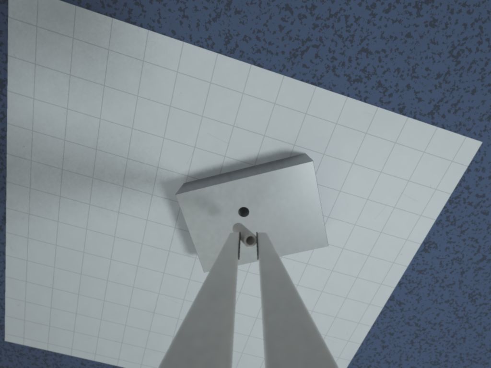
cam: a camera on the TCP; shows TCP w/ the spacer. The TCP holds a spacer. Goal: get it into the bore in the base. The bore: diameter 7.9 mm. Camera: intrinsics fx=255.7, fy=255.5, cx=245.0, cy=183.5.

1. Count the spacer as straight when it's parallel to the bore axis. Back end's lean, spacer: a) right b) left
a

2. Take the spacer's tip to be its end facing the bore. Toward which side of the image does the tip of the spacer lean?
Left

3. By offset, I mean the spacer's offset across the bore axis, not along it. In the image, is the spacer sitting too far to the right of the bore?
No

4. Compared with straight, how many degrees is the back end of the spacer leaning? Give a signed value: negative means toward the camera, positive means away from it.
-16°

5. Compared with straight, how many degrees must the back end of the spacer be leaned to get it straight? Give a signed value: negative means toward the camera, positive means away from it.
+16°
